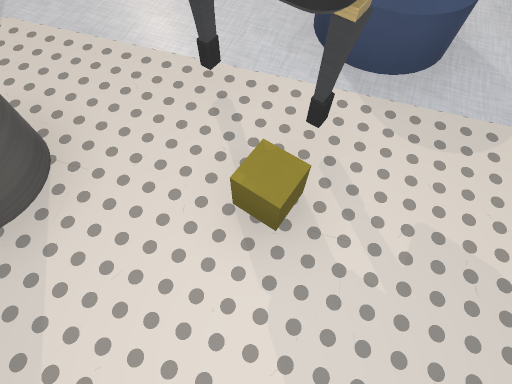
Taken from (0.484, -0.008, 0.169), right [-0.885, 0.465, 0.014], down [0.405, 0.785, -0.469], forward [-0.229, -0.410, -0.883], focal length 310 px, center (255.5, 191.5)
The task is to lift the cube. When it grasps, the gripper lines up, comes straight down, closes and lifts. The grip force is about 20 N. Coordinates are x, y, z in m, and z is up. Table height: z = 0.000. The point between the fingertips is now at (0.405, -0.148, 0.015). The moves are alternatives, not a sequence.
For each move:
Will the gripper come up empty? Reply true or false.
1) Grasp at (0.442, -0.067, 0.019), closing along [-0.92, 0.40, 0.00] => true
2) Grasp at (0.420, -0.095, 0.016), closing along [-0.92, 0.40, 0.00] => true
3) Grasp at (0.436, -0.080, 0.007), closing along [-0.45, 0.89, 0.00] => false
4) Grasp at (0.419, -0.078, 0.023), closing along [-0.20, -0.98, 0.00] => true
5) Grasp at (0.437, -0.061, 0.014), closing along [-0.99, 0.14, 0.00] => true
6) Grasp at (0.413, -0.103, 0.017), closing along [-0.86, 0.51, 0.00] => true
